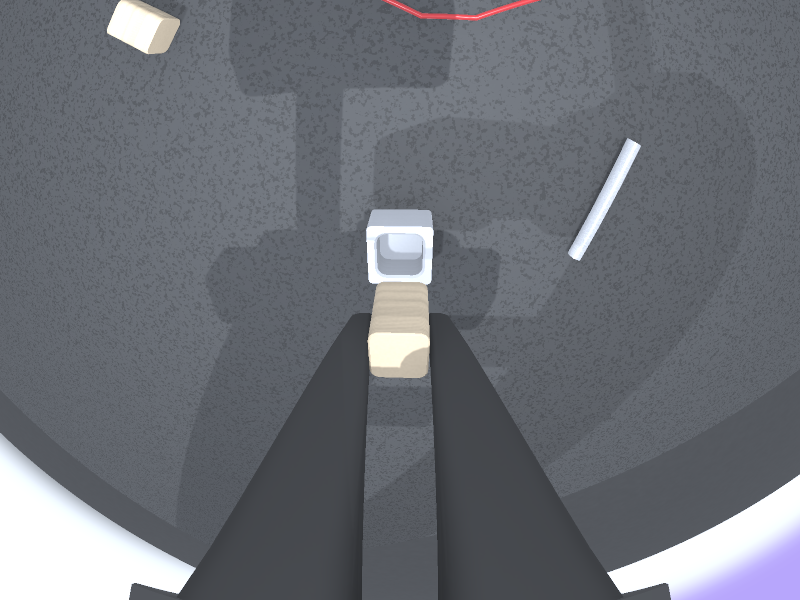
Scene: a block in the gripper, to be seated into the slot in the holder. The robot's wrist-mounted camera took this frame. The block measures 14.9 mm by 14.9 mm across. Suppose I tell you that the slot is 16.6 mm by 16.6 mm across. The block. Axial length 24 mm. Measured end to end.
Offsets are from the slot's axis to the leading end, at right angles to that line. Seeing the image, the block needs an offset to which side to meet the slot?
The left
